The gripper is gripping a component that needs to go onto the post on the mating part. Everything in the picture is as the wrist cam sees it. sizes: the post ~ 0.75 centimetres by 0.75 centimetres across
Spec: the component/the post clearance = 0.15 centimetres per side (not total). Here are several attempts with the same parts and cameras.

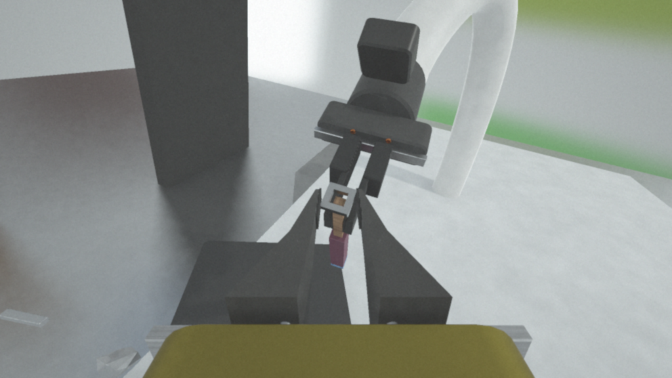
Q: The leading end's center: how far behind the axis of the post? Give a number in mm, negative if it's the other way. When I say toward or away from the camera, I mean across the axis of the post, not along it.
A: 0.1

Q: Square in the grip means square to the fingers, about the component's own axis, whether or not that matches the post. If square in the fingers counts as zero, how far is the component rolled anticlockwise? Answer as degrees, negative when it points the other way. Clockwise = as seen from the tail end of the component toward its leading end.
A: -19

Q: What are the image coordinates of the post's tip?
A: (339, 201)

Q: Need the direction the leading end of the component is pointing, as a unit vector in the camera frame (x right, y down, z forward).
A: [0.00, 0.51, 0.86]

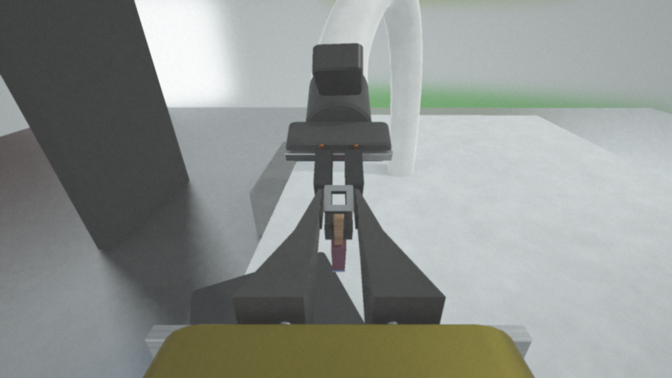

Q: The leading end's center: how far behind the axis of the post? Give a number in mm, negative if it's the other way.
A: 0.0

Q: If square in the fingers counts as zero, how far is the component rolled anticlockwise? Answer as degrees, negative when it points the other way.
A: 0

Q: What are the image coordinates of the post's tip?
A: (338, 214)

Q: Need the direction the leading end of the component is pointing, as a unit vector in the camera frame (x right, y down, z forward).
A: [0.00, 0.51, 0.86]

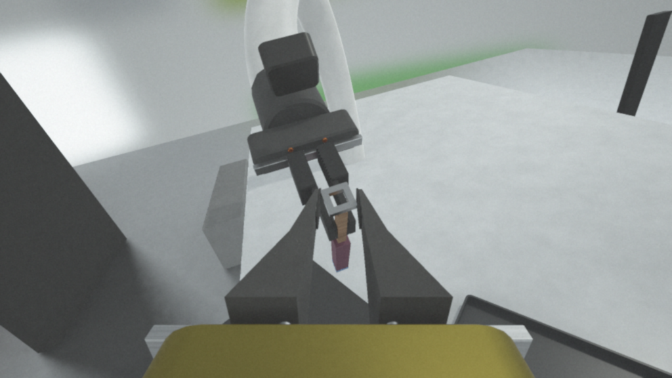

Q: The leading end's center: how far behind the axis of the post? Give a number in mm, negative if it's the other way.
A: 1.5

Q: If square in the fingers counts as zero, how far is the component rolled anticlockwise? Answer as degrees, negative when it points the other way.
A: 21

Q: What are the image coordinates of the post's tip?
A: (341, 209)

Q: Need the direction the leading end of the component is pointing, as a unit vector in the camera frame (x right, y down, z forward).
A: [0.00, 0.51, 0.86]

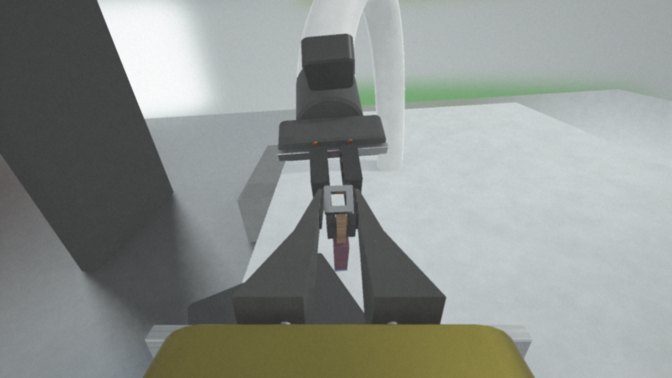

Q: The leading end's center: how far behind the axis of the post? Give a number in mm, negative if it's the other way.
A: 1.0

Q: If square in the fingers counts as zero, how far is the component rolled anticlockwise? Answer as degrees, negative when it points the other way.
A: 1

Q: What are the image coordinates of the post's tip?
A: (341, 211)

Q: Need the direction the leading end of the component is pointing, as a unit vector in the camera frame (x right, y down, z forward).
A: [0.05, 0.47, 0.88]

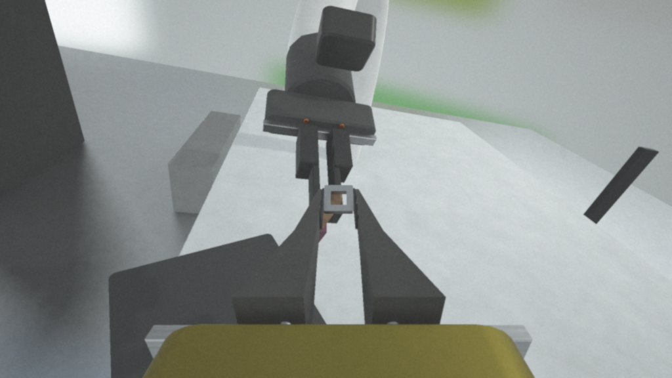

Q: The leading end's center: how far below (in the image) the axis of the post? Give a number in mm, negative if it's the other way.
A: 5.1

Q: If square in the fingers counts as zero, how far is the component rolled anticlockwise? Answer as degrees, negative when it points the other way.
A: 0

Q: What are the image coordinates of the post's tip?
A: (337, 196)

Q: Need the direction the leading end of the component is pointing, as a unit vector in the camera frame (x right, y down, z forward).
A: [0.00, 0.51, 0.86]

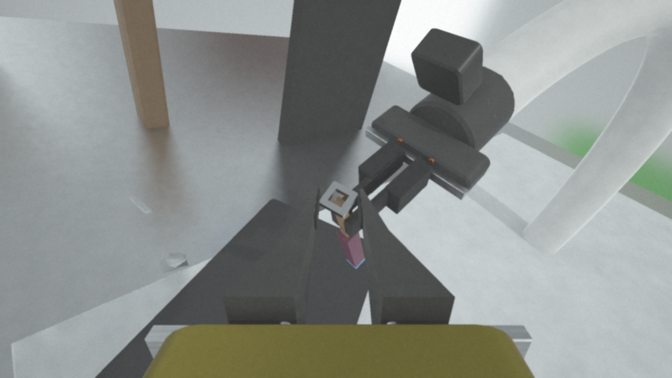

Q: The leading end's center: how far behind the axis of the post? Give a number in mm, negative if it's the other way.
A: -2.2

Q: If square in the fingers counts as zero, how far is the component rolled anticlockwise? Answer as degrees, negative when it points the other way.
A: -32

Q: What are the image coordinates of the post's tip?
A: (338, 201)

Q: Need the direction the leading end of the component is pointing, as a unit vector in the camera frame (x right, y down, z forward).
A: [0.00, 0.51, 0.86]

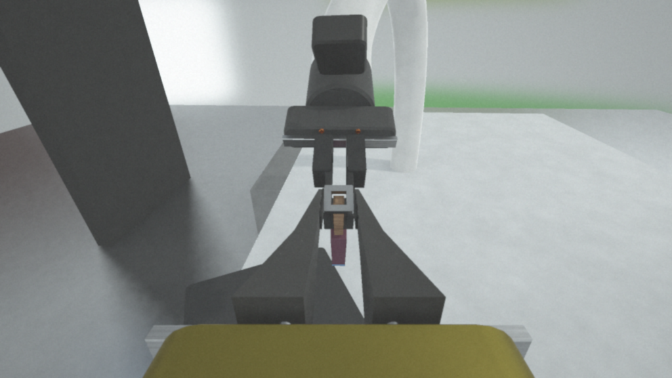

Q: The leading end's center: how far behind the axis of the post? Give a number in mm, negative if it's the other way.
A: -1.5

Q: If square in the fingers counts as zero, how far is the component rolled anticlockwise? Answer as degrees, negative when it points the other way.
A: 0

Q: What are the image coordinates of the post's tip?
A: (338, 199)

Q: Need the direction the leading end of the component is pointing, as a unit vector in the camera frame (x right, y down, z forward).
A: [0.00, 0.51, 0.86]

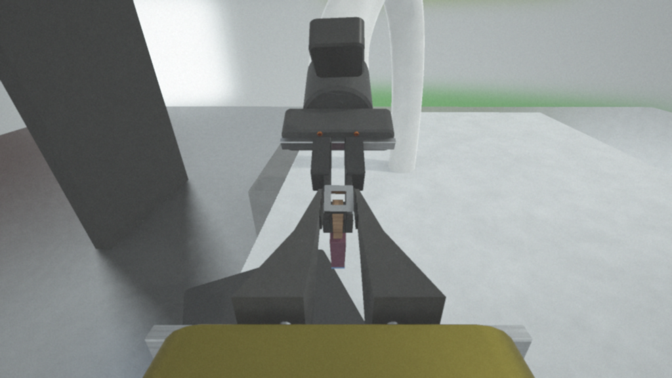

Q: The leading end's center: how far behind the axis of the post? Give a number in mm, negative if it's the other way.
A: 1.6

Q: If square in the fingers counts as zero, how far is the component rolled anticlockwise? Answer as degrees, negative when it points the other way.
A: 0

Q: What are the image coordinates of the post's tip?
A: (337, 203)

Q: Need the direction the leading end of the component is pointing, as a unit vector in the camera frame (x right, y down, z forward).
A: [-0.04, 0.50, 0.87]
